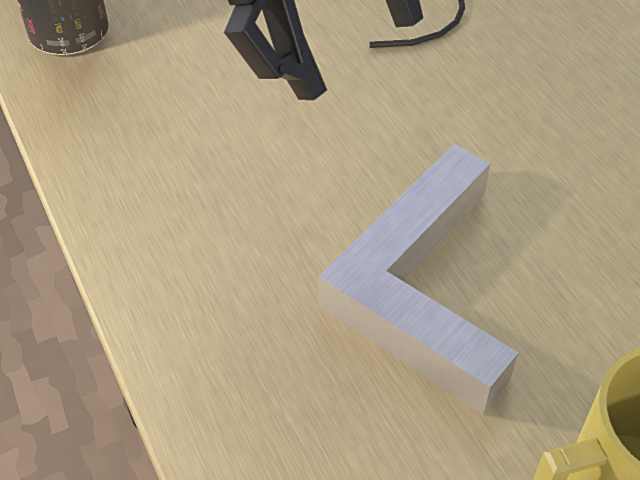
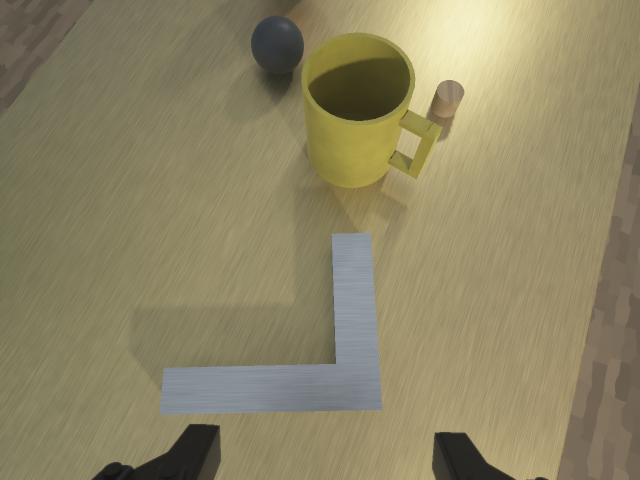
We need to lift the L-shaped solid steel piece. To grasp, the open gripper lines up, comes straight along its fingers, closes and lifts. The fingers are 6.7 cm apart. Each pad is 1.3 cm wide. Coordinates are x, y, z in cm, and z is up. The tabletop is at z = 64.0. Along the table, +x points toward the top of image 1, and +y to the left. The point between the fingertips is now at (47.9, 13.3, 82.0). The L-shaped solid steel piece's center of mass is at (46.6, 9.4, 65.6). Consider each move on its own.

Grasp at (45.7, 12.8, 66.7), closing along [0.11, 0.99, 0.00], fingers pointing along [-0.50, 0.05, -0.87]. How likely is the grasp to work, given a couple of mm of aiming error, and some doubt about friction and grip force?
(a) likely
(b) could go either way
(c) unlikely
c

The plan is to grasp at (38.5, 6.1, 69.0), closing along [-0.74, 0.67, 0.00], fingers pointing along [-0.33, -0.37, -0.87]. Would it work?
No
